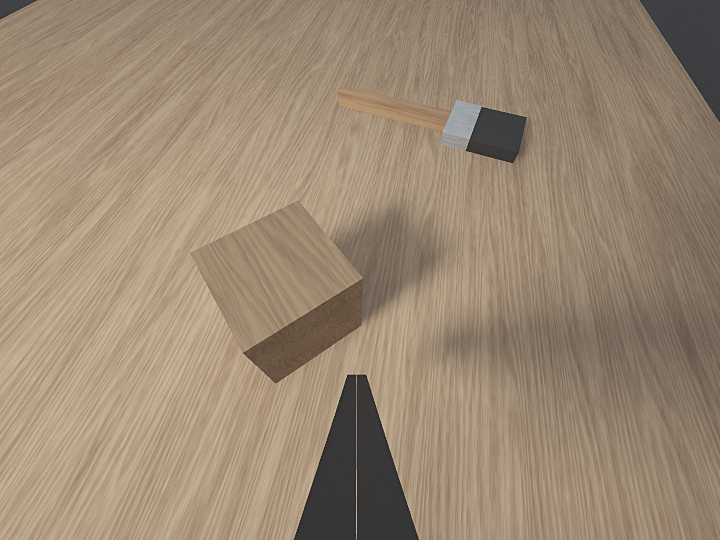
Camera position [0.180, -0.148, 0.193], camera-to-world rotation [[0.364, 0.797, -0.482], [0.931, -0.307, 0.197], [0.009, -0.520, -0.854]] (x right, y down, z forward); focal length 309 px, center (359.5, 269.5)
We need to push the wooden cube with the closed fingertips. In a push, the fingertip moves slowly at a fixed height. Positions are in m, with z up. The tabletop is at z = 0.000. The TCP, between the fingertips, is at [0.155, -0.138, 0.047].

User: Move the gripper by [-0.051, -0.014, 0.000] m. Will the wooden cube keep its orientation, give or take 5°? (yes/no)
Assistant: yes

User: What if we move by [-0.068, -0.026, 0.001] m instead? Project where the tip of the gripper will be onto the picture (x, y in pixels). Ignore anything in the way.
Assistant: [265, 282]

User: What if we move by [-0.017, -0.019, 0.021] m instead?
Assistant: [298, 355]

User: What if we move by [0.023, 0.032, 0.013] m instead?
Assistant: [452, 408]

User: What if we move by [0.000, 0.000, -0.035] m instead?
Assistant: [356, 401]

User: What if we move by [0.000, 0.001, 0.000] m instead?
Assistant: [358, 388]

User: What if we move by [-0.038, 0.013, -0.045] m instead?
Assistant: [354, 336]

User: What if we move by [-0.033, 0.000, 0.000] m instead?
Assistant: [333, 324]

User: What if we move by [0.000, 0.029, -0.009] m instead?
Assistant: [412, 370]
